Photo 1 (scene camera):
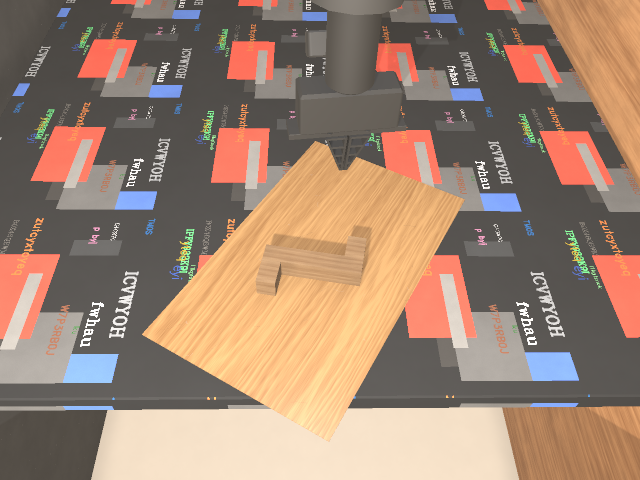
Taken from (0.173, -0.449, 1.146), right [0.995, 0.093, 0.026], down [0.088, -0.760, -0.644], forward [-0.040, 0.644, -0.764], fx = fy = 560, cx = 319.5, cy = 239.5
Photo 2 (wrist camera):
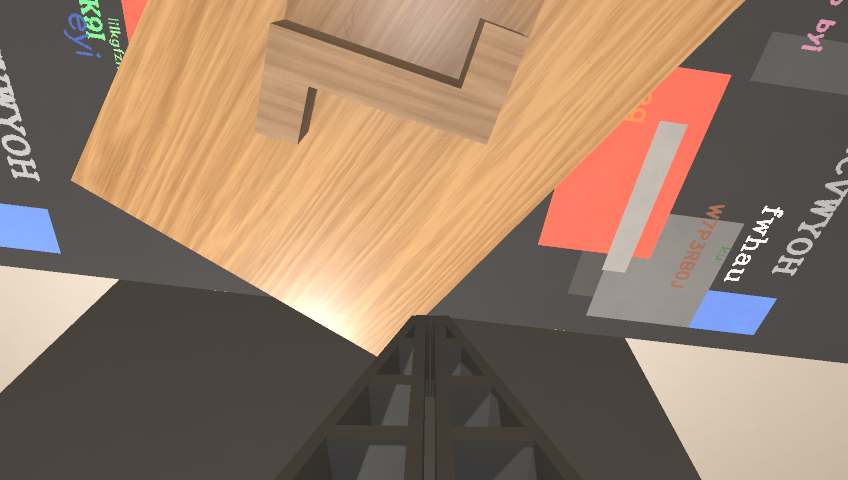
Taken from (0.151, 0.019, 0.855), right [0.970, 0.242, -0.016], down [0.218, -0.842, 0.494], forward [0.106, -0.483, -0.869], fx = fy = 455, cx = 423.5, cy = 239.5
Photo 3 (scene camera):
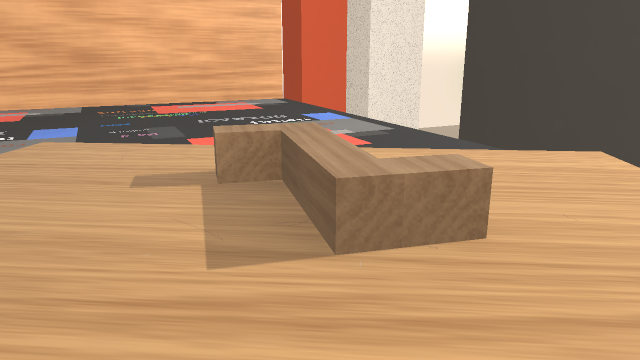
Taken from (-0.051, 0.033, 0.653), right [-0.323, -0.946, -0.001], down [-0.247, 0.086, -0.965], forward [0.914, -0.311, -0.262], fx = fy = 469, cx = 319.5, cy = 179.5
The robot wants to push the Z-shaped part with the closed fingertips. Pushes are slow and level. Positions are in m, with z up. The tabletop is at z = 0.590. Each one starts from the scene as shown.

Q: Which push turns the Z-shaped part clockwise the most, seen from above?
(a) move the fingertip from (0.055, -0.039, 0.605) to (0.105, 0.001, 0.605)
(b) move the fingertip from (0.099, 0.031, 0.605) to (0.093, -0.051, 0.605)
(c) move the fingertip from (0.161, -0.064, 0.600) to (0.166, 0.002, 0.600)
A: (a)

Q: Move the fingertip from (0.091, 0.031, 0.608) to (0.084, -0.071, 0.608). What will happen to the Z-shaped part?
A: It slides, and turns counterclockwise by about 35° (seen from above).

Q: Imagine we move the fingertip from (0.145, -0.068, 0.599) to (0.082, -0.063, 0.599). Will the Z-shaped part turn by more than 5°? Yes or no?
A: Yes

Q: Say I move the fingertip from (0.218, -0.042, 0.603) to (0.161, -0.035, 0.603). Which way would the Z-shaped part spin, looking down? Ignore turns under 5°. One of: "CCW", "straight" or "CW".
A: straight

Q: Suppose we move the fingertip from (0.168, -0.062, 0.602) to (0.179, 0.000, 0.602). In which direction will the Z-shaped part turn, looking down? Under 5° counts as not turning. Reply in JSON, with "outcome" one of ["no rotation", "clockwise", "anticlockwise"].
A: {"outcome": "anticlockwise"}
